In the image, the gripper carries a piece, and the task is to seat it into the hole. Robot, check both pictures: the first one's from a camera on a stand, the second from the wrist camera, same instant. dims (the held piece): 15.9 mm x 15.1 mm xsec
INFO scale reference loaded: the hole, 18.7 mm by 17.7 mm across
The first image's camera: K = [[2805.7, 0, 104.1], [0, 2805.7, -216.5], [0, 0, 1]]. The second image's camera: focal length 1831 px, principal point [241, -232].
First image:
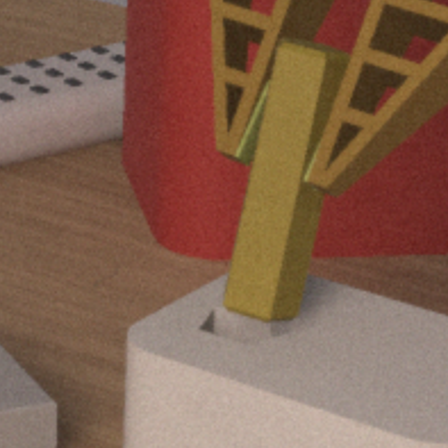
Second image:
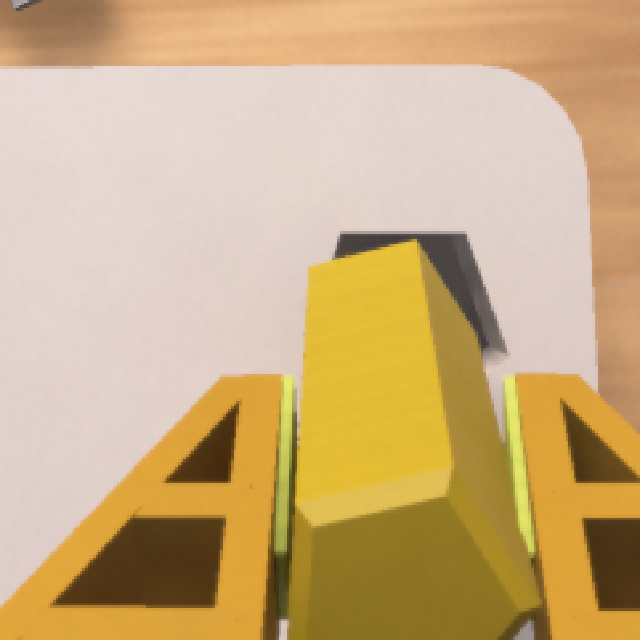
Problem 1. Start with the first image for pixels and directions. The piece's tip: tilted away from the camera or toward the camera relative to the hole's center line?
Toward
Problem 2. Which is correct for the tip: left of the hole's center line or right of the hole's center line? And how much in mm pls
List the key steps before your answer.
Tip at [255, 312], hole at [245, 324]
Gap along the axis ≈ 3.2 mm
Pushed straight in, it lands at [255, 327]
Its miss has a component of 9.9 px right
Scale that way ≈ 5.05 px/mm
Offset = 9.9 / 5.05 = 2.0 mm
Answer: Right, 2.0 mm
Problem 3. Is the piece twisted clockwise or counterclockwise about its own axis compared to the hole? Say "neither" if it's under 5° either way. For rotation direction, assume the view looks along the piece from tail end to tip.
Counterclockwise
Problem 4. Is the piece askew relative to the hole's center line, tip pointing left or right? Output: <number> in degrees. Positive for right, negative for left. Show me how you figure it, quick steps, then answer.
Tip at [255, 312]
50 mm back along its center line: [308, 66]
If it were straight, that would be at [266, 72]
The difference has a component of 42.5 px right
At about 5.13 px/mm, that's 42.5 / 5.13 = 8.3 mm
Its tail end leans asin(8.3 / 50) = 10° that way, so its tip points left
Answer: -10
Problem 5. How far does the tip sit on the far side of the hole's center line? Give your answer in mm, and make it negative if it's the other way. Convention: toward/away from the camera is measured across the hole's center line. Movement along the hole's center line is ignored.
-1.4
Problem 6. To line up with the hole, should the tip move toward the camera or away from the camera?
Away
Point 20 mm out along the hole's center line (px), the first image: [249, 229]
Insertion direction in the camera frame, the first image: [-0.03, 0.97, 0.22]
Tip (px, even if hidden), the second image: [381, 322]
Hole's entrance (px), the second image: [405, 322]
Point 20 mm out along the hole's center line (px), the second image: [423, 335]
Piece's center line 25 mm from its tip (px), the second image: [389, 424]
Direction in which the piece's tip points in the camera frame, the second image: [0.05, -0.01, 1.00]
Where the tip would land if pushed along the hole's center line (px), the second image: [379, 321]
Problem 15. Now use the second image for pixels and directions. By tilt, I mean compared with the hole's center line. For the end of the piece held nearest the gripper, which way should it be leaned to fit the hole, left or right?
right
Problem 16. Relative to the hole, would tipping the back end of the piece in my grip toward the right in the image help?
Yes
